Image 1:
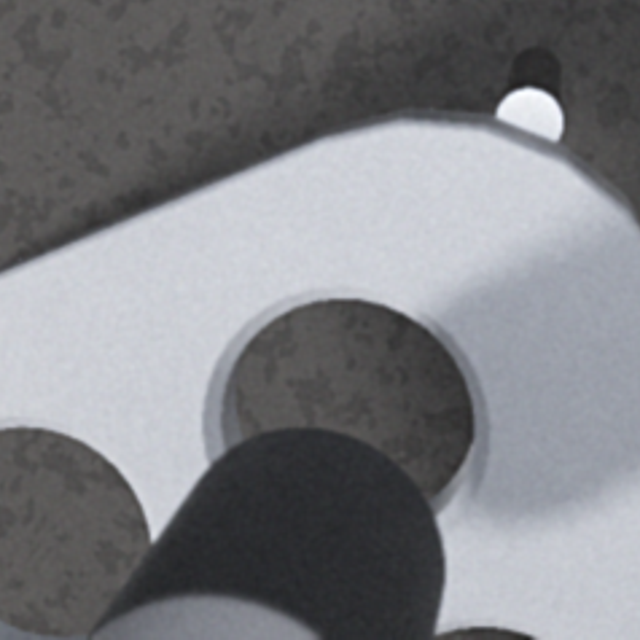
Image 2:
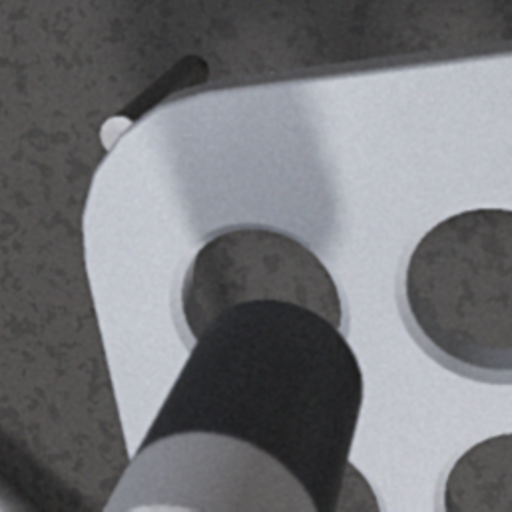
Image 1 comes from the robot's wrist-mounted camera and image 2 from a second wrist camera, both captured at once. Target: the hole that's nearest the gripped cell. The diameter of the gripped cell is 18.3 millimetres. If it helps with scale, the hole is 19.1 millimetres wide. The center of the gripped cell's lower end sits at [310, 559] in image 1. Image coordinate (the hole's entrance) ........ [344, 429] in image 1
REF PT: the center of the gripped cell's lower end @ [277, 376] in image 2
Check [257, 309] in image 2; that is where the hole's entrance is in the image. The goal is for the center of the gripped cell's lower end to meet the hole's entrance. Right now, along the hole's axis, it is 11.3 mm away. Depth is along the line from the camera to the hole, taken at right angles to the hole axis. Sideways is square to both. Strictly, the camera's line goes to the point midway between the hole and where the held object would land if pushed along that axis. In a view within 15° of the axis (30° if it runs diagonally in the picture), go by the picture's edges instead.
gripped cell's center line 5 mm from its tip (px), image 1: [294, 593]
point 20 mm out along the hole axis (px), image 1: [297, 545]
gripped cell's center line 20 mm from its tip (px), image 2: [231, 492]
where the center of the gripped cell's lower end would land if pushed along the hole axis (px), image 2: [296, 328]
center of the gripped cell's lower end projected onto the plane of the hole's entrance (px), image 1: [335, 493]
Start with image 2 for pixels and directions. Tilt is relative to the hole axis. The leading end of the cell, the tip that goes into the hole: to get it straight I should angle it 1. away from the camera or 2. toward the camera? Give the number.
1
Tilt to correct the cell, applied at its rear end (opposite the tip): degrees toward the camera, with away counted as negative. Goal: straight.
2°
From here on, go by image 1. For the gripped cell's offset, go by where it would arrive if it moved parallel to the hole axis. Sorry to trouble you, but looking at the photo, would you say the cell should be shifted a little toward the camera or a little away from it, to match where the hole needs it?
toward
